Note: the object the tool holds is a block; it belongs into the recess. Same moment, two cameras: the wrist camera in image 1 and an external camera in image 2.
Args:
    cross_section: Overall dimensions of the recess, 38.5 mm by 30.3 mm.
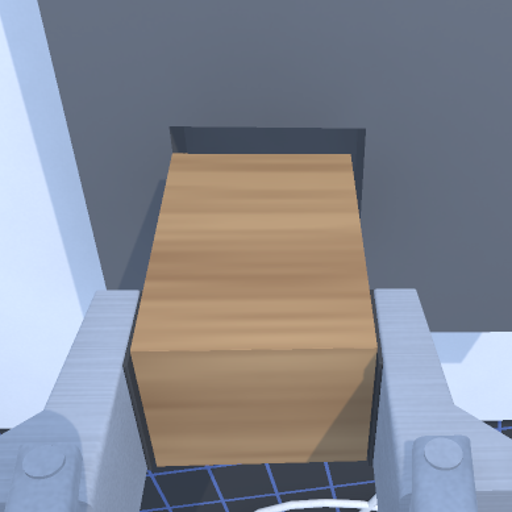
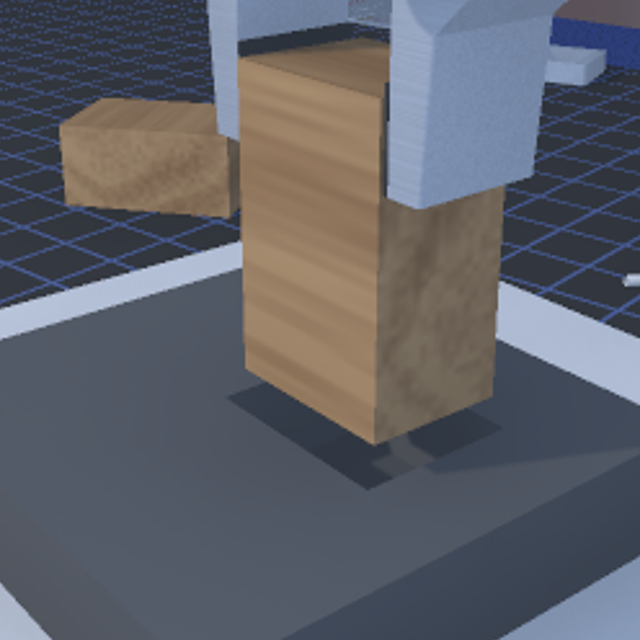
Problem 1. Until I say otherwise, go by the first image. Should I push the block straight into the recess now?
Yes. It's lined up and straight, so push it straight in.
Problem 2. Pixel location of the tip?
(264, 211)
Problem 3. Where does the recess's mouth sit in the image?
(270, 195)
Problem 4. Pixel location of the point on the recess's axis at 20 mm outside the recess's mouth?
(268, 250)
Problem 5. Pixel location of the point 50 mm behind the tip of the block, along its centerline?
(259, 390)
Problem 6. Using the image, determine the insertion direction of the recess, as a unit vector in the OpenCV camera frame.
[-0.06, -0.69, 0.72]
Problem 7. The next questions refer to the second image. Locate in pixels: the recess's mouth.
(361, 412)
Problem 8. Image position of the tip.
(365, 382)
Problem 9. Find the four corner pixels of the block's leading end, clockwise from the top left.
(245, 368), (358, 329), (492, 396), (374, 445)
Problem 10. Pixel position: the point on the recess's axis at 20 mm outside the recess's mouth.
(362, 306)
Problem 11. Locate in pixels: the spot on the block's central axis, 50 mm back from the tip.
(370, 91)
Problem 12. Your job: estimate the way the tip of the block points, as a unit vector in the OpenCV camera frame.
[0.01, 0.93, 0.37]
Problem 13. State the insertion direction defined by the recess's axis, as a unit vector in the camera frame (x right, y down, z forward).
[0.01, 0.92, 0.39]
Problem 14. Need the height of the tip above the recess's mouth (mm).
6.3 mm
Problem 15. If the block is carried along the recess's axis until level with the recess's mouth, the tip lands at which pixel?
(365, 414)
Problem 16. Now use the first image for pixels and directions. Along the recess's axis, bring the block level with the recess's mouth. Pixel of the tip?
(265, 195)
